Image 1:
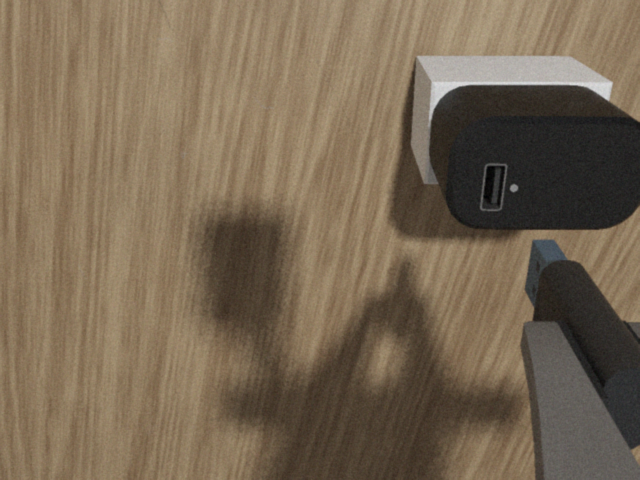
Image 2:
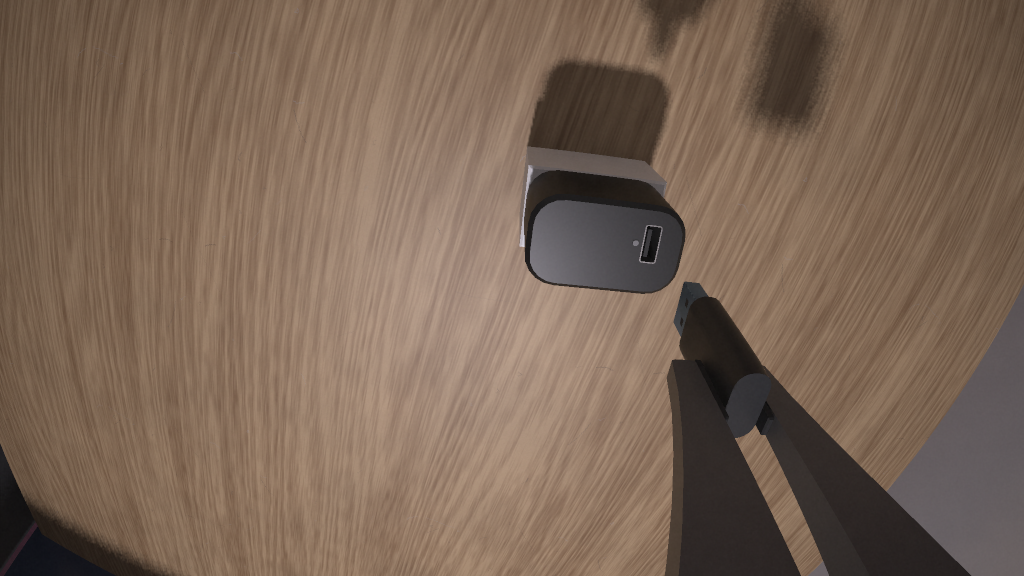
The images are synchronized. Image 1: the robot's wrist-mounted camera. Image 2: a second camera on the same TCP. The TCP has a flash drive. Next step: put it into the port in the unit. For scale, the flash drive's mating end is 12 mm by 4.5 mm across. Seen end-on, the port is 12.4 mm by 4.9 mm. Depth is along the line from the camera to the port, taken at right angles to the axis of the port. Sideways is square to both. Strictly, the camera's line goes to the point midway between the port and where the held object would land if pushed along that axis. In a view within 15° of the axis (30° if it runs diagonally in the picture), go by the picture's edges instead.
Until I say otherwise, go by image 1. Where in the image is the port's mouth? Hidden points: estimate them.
(493, 187)
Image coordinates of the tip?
(539, 265)
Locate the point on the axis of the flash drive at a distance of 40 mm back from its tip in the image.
(617, 397)
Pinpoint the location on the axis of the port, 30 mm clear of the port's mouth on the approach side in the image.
(524, 240)
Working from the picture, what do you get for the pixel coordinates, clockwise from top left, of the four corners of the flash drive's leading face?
(532, 238), (554, 238), (545, 290), (523, 290)
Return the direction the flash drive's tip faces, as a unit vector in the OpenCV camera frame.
[0.01, -0.44, 0.90]
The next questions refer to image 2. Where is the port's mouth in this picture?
(650, 244)
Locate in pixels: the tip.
(686, 302)
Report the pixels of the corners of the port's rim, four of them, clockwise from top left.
(647, 225), (661, 227), (654, 262), (640, 261)
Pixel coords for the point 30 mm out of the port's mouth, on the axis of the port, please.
(675, 284)
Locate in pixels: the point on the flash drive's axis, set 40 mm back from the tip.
(739, 397)
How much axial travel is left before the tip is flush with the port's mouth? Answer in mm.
41 mm
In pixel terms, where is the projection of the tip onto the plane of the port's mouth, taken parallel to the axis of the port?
(650, 244)
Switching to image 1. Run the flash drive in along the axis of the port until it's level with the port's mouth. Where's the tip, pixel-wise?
(493, 187)
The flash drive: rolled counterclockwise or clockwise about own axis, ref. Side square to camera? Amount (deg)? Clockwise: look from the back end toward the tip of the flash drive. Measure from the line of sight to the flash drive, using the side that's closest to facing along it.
Clockwise, 34 deg
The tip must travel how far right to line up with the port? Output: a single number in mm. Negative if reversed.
0
